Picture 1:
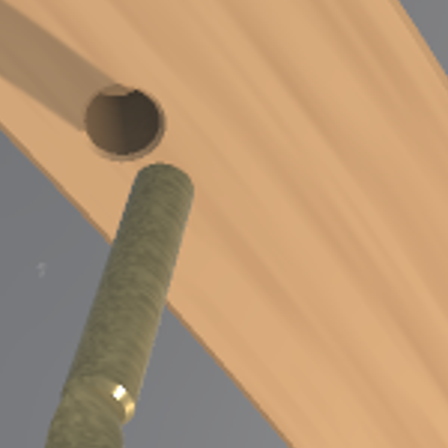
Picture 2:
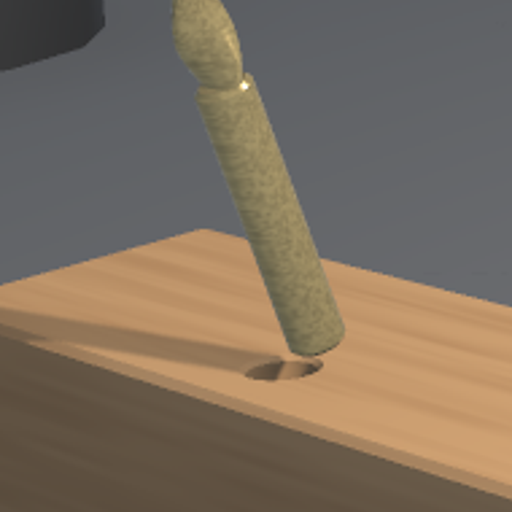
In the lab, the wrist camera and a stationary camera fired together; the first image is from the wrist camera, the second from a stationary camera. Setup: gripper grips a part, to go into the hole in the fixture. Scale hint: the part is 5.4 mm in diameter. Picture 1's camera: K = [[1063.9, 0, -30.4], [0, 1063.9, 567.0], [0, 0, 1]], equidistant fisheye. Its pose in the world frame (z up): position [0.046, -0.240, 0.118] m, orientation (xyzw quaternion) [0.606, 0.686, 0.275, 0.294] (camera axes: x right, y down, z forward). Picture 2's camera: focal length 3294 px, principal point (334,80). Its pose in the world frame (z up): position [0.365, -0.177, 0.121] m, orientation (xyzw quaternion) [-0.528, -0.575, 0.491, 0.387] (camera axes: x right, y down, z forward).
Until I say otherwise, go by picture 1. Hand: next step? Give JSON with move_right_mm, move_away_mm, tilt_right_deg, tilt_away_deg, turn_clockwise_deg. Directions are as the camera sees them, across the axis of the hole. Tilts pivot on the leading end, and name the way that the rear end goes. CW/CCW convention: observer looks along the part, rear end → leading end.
{"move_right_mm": -2.9, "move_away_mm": -4.9, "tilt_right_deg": 16, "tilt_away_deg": -8, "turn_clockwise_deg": 0}
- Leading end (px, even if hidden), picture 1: (165,184)
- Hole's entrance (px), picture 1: (122,123)
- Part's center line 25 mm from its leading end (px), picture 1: (101,389)
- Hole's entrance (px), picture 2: (281,367)
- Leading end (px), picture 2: (319,343)
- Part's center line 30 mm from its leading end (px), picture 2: (209,50)
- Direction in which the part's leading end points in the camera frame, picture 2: [0.31, 0.87, 0.38]
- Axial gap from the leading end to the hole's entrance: 3.3 mm
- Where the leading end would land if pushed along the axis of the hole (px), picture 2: (321,379)
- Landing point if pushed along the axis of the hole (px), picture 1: (162,168)
